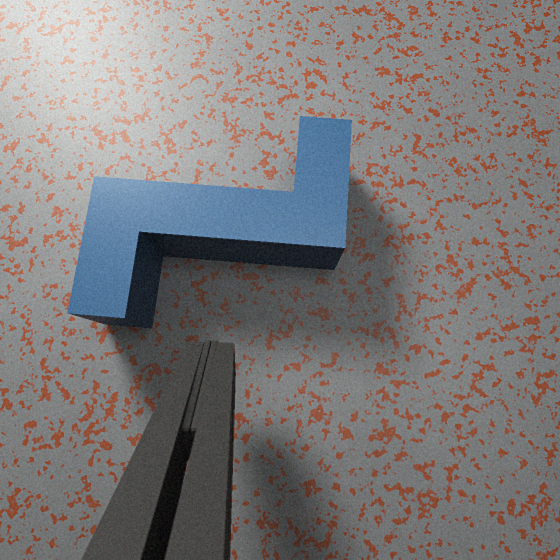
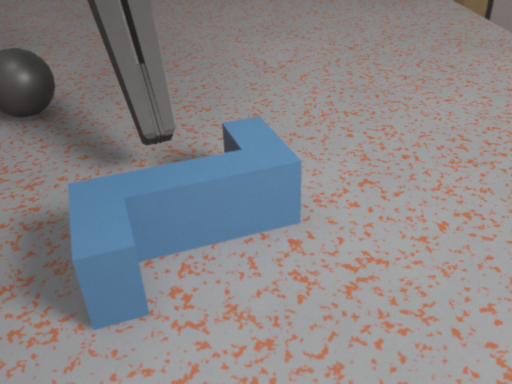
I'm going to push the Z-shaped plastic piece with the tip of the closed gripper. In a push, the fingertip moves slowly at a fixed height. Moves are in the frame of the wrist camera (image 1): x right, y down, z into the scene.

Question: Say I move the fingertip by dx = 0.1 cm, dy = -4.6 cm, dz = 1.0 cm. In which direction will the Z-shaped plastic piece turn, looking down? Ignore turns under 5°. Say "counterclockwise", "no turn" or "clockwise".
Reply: no turn
